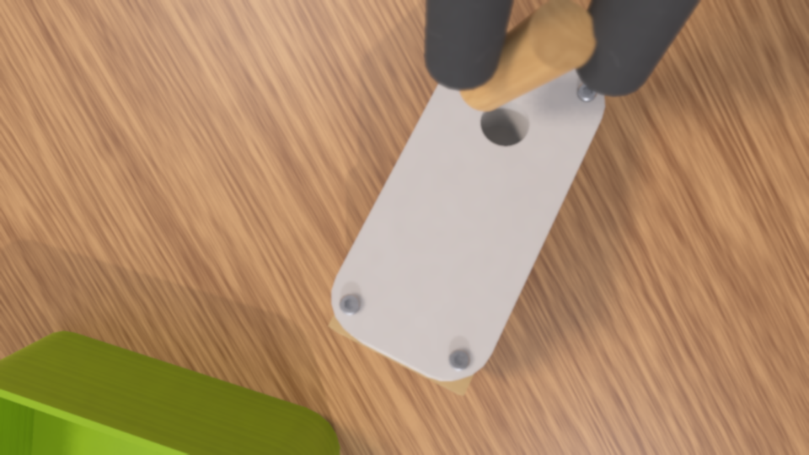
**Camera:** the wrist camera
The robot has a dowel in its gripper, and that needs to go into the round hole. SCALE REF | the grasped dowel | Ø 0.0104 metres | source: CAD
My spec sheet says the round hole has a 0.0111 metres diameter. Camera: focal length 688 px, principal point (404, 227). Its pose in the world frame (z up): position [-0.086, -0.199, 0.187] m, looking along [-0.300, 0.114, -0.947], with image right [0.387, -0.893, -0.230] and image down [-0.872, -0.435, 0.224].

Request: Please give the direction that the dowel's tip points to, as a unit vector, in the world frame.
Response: [-0.37, 0.29, -0.88]
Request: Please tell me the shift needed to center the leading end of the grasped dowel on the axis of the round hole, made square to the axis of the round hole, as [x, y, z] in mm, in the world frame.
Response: [2.6, -6.0, -1.5]
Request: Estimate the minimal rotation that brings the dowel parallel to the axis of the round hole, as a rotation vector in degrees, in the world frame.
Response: [-15, 6, 8]
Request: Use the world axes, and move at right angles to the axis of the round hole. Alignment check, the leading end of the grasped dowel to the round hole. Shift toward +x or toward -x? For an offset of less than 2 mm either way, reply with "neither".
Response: +x
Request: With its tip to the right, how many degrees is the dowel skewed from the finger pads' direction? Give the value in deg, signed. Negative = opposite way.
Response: -13
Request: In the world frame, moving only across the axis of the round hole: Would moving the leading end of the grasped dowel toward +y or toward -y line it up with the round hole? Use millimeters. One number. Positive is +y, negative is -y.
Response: -6
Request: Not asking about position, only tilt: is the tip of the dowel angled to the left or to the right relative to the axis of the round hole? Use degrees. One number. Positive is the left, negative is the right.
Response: 15
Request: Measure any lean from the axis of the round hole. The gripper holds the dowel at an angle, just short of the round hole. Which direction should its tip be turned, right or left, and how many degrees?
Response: Right, 15 degrees
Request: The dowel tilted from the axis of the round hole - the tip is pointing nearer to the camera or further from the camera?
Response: Further
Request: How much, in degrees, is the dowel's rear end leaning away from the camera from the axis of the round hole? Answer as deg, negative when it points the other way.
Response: -9
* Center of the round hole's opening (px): (504, 123)
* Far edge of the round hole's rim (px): (511, 101)
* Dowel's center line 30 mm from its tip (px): (544, 46)
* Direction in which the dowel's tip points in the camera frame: [-0.20, 0.00, 0.98]
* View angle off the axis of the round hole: 23°
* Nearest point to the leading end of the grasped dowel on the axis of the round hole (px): (518, 85)
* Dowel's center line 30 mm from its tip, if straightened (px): (502, 2)
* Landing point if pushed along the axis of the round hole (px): (475, 123)
